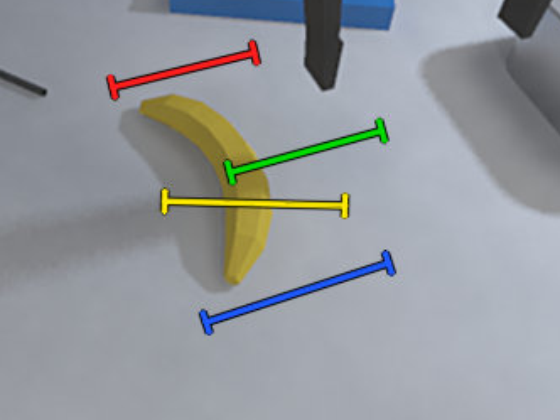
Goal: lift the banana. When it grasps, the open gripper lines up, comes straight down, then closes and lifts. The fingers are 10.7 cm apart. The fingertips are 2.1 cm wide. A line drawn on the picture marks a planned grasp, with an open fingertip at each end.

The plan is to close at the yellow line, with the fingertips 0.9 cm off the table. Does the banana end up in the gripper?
Yes.
